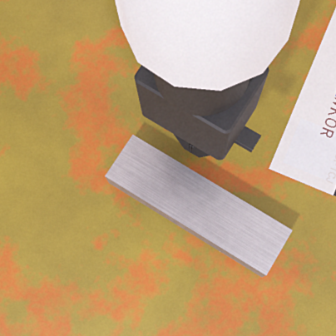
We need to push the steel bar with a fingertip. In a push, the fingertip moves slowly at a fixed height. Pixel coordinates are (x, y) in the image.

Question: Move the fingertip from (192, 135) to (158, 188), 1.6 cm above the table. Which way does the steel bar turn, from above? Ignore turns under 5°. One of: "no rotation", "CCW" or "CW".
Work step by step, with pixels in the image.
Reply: In the image, it goes mostly down.
The center of mass is at (197, 205).
The push's line passes left of the center of mass.
Pushing down, left of the center of mass, turns it counterclockwise.
Answer: CCW
